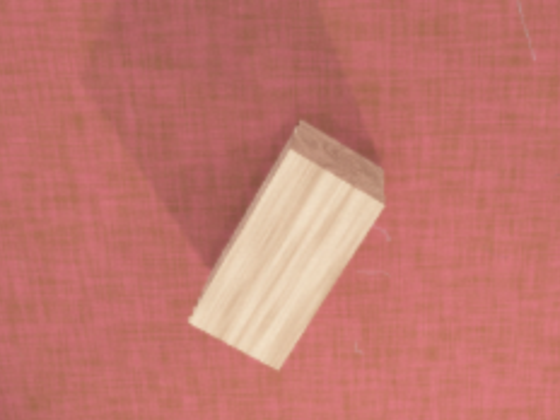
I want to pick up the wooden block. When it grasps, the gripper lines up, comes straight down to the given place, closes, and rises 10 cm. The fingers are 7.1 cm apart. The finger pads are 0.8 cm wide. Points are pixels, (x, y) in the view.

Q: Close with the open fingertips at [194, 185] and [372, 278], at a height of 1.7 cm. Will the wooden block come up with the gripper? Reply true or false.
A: true
